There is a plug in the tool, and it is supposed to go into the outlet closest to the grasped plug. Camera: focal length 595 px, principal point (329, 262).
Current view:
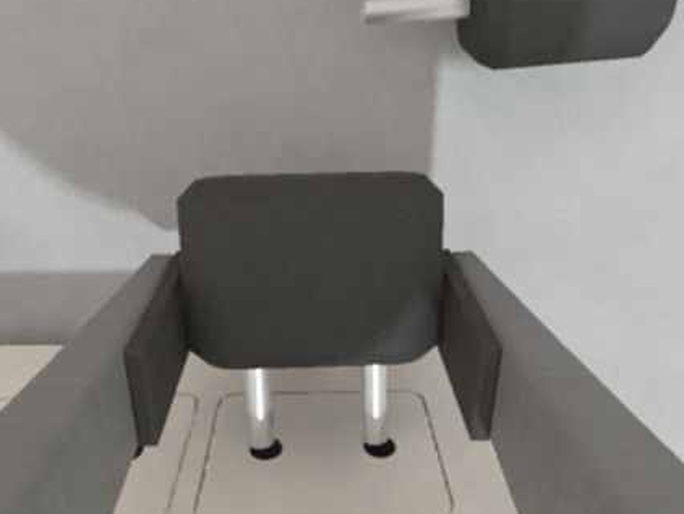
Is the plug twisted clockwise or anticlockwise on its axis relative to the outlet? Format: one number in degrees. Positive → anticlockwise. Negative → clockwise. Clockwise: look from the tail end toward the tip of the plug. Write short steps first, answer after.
Across its tip, its midline runs from (248, 444) to (387, 440)
Matched to the outlet, that would run from (248, 444) to (387, 440)
So it's rolled about 0°
=> 0
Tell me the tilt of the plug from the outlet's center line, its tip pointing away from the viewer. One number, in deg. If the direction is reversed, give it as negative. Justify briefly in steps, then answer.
If it were straight, the plug would be seen about 49° from end-on
It's seen about 62° from end-on
Its tail end leans 62 - 49 = 13° away from the viewer, so its tip points toward the viewer
=> -13
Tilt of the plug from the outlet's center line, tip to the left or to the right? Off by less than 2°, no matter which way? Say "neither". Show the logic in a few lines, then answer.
Tip at (318, 442)
30 mm back along its center line: (313, 266)
If it were straight, that would be at (317, 281)
The difference has a component of 4.2 px to the left
At about 6.56 px/mm, that's 4.2 / 6.56 = 0.6 mm
Its tail end leans asin(0.6 / 30) = 1° that way, so its tip points to the right
=> neither
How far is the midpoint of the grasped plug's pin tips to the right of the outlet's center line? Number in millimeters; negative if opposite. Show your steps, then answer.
Tip at (318, 442), outlet at (323, 447)
Gap along the axis ≈ 0.7 mm
Pushed straight in, it lands at (318, 445)
Its miss has a component of 4.9 px to the left
Scale that way ≈ 5.96 px/mm
Offset = 4.9 / 5.96 = 0.8 mm
=> -0.8
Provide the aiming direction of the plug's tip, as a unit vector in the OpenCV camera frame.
[0.02, 0.98, 0.19]
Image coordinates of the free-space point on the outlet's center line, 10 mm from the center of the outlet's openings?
(322, 398)
